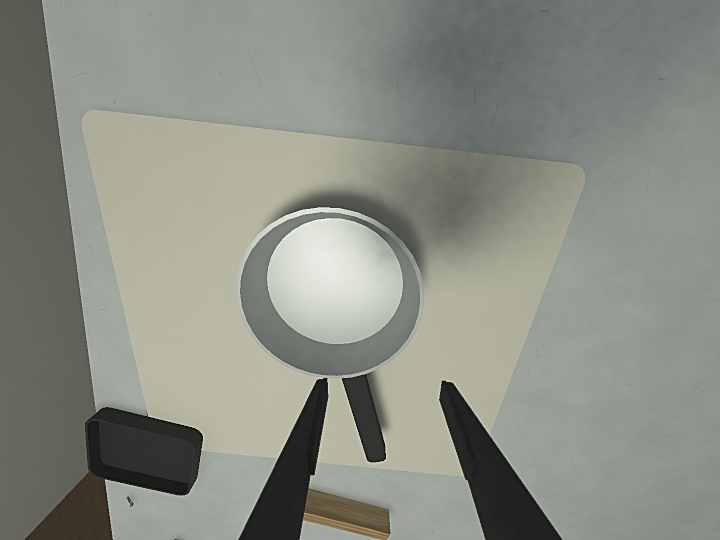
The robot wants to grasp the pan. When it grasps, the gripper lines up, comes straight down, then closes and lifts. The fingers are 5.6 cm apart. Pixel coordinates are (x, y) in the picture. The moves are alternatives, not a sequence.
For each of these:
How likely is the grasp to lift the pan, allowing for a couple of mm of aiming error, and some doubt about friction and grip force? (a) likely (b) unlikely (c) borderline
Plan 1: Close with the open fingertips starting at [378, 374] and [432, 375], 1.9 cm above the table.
b
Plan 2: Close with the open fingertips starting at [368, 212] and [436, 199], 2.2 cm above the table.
b
